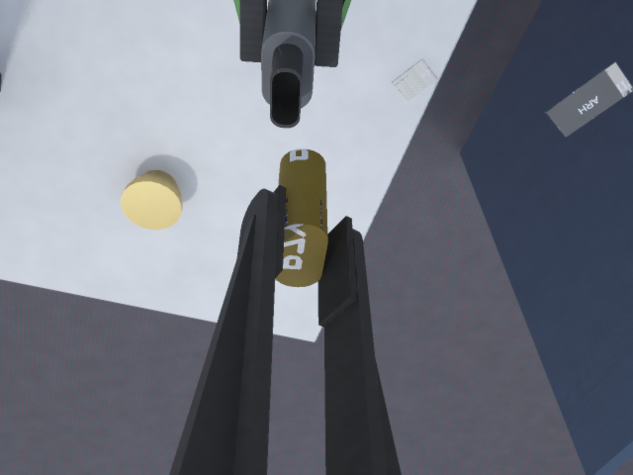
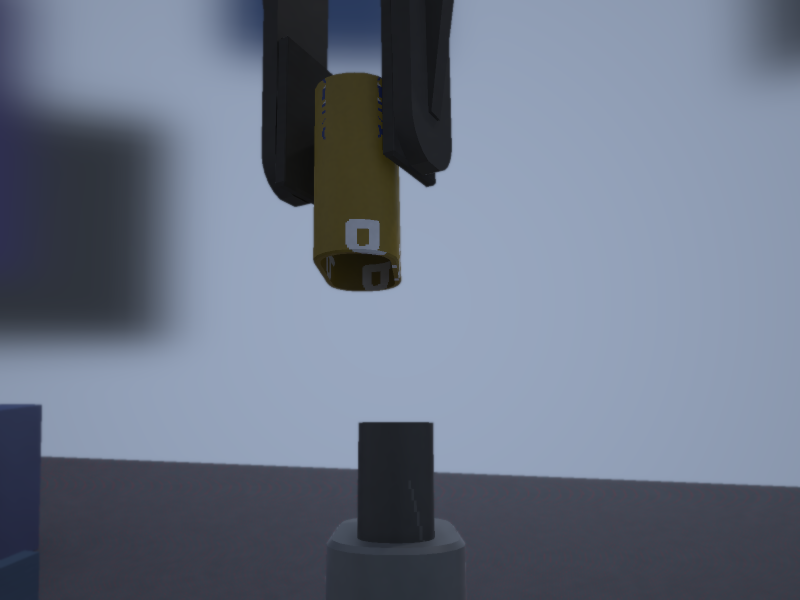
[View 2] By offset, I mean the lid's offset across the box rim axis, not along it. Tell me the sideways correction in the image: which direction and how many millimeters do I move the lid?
Right, 5.2 mm
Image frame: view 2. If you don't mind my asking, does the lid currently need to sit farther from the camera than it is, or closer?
closer
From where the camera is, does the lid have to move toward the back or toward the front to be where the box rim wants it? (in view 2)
front
